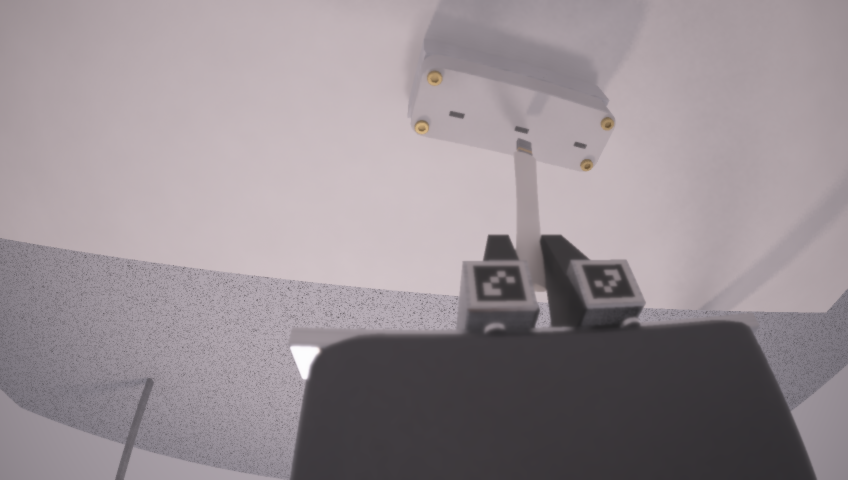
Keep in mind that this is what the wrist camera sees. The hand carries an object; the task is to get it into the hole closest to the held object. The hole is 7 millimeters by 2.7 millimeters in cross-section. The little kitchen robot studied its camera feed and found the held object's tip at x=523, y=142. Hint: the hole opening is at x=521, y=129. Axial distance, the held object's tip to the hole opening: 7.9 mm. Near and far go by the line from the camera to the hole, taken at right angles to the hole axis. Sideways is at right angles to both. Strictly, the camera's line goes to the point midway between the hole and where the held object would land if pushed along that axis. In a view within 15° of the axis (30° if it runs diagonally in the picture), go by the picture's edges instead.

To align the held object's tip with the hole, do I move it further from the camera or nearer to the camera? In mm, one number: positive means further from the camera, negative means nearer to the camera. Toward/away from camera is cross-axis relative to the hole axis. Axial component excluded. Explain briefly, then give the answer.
Tip at x=523, y=142, hole at x=521, y=129
Gap along the axis ≈ 7.9 mm
Pushed straight in, it lands at x=520, y=133
Its miss has a component of 3.0 px further from the camera
Scale that way ≈ 1.82 px/mm
Offset = 3.0 / 1.82 = 1.6 mm
So: -1.6
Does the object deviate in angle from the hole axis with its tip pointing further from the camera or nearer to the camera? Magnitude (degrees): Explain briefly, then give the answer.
Tip at x=523, y=142
50 mm back along its center line: x=527, y=209
If it were straight, that would be at x=548, y=211
The difference has a component of 7.8 px nearer to the camera
At about 2.06 px/mm, that's 7.8 / 2.06 = 3.8 mm
Its back end leans asin(3.8 / 50) = 4° that way, so its tip points further from the camera
So: further, 4 deg
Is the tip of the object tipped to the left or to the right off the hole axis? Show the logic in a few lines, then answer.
Tip at x=523, y=142
50 mm back along its center line: x=527, y=209
If it were straight, that would be at x=548, y=211
The difference has a component of 18.8 px to the left
At about 2.72 px/mm, that's 18.8 / 2.72 = 6.9 mm
Its back end leans asin(6.9 / 50) = 8° that way, so its tip points to the right
So: right
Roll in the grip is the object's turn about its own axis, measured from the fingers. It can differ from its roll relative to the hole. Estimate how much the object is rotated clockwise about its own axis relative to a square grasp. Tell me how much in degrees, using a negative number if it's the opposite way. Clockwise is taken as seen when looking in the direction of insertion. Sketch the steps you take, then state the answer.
Across its tip, its midline runs from x=517, y=139 to x=530, y=144
Square in the fingers, that would run from x=516, y=141 to x=530, y=142
So it's rolled about 14° clockwise
So: 14
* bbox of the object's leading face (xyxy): [516, 137, 531, 146]
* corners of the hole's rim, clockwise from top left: x=515, y=125, x=529, y=129, x=527, y=134, x=513, y=130
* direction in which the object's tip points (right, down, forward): [0.15, -0.67, 0.73]
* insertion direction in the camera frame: [0.00, -0.68, 0.73]
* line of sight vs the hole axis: 31 deg
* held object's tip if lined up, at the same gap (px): x=525, y=138
